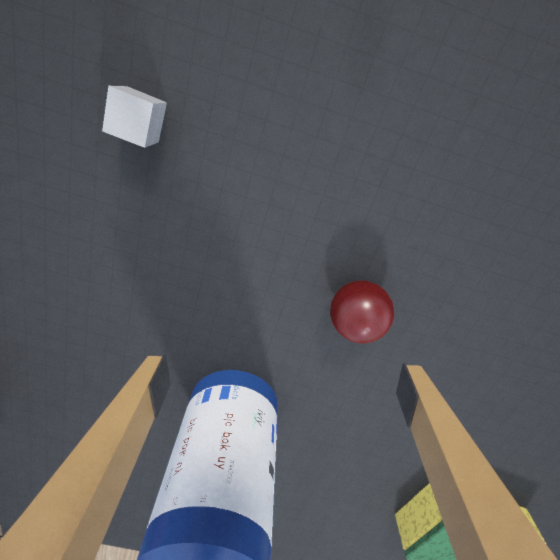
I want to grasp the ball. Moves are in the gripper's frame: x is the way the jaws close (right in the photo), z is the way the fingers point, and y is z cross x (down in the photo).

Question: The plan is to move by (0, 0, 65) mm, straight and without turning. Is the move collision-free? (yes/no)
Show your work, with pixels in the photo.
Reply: Path of the gripper's tip: (283, 373) to (285, 293)
Height above the table: 89 mm to 24 mm
After 55 mm, a finger hits the ball at (371, 318).
Answer: no

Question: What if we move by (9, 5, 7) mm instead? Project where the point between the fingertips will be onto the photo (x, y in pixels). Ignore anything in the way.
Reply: (304, 372)

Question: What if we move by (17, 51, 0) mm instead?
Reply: (317, 457)

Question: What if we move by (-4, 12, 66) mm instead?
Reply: (278, 310)

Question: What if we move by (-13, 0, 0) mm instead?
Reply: (249, 372)
